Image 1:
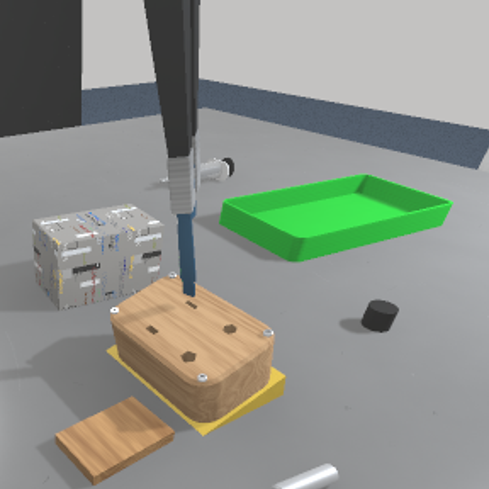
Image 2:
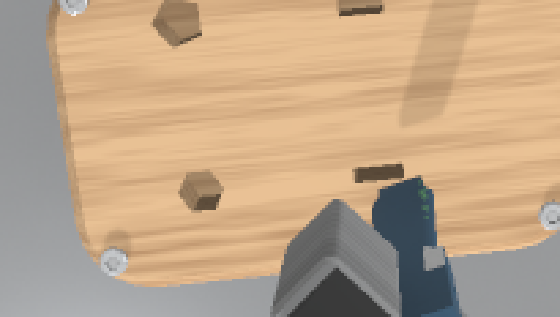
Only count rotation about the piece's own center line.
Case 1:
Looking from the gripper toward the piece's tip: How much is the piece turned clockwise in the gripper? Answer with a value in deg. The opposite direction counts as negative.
27.6

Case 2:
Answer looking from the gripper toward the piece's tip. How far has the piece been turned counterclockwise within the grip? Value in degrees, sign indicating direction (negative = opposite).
-27.6
